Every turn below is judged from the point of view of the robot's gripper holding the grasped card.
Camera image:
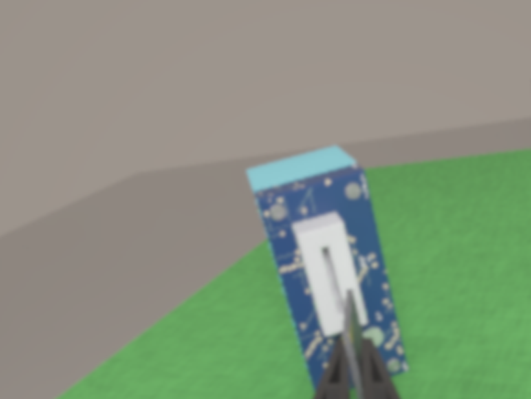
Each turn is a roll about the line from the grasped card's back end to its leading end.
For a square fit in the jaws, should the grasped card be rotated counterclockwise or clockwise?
clockwise
